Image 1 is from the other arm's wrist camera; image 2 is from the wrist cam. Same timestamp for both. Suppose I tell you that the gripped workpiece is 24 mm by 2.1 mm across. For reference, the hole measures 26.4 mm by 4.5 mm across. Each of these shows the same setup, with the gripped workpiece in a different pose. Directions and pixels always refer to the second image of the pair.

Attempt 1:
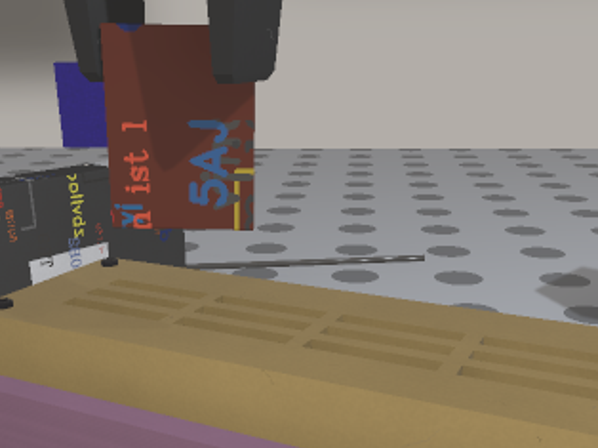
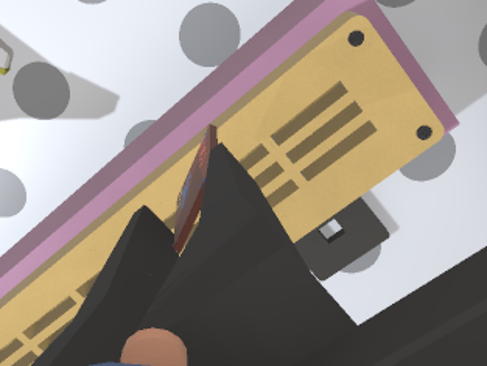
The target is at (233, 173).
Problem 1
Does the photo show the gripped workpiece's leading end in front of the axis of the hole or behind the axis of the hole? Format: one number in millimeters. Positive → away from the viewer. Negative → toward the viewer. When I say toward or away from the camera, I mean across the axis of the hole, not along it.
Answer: -12.5
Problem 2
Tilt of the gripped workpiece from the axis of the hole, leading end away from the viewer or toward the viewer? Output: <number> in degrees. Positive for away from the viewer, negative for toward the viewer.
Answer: -2
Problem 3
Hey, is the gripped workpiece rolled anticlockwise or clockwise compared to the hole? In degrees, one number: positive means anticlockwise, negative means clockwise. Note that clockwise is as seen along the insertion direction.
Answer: 27
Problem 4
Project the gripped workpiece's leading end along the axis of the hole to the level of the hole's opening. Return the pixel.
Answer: (197, 138)

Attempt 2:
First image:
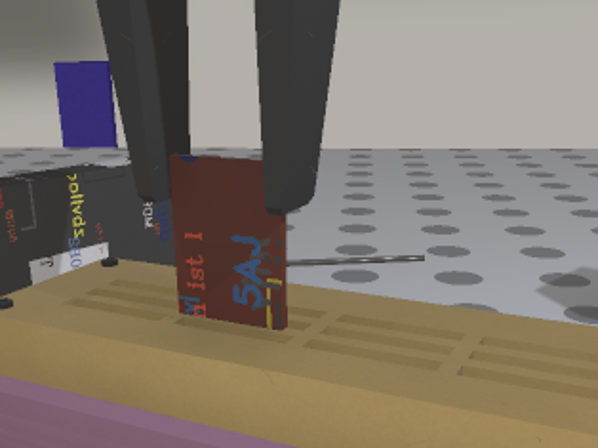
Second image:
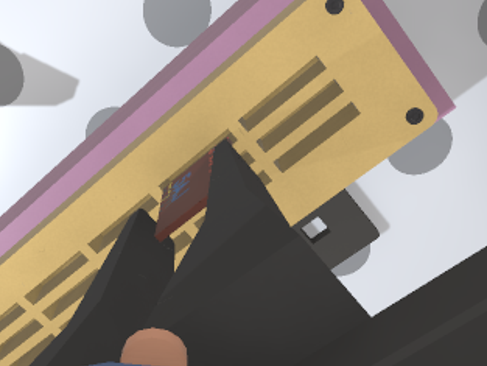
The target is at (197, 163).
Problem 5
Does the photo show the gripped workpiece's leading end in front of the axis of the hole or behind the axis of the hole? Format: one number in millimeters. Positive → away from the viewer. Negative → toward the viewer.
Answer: 0.0
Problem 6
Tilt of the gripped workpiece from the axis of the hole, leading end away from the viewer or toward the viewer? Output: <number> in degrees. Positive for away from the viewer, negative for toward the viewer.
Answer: 0
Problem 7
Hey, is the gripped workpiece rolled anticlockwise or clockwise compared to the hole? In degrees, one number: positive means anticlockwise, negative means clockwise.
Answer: 0
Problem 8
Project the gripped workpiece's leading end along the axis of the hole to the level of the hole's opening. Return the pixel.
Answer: (197, 163)
